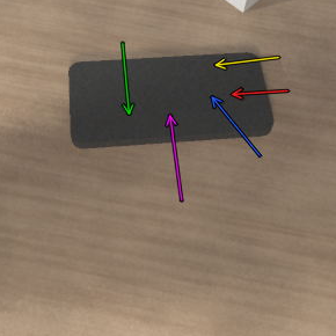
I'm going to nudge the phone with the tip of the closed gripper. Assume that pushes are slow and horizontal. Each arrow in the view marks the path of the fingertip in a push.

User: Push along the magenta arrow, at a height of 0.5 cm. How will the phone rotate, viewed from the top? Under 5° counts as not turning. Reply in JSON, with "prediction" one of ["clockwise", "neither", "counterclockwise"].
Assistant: {"prediction": "neither"}
